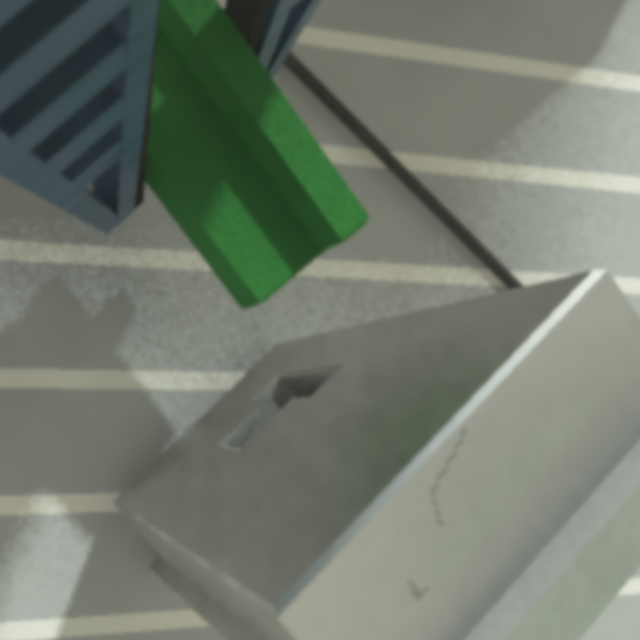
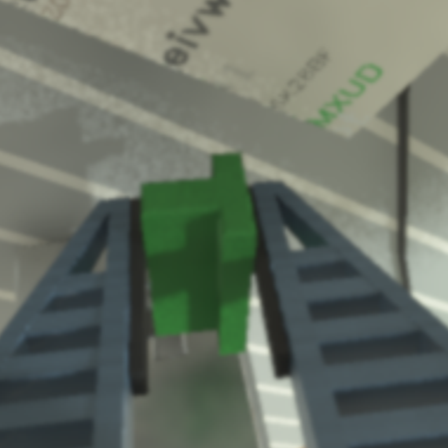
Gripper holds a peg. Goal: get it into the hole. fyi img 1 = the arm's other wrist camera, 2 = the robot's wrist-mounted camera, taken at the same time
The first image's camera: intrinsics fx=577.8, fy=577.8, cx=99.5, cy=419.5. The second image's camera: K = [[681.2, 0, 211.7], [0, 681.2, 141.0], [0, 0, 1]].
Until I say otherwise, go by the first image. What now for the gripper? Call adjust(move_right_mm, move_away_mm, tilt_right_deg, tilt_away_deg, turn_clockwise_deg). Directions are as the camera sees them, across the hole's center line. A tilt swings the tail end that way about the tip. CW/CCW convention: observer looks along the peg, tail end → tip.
adjust(-13.1, 2.3, -2, -2, -4)
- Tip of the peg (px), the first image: (295, 272)
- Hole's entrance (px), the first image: (268, 407)
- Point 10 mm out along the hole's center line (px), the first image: (222, 352)
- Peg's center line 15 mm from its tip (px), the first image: (222, 172)
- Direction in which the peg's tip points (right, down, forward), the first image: [0.63, 0.77, 0.11]
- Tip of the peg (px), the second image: (197, 317)
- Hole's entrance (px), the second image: (138, 321)
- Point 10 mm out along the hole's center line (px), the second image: (131, 295)
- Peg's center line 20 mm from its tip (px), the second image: (196, 250)
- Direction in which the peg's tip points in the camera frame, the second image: [0.00, 0.68, 0.73]
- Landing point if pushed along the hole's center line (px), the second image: (201, 350)
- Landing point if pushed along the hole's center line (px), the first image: (356, 350)
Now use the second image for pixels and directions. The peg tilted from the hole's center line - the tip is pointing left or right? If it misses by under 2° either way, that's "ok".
Left
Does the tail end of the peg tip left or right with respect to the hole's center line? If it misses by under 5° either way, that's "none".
none
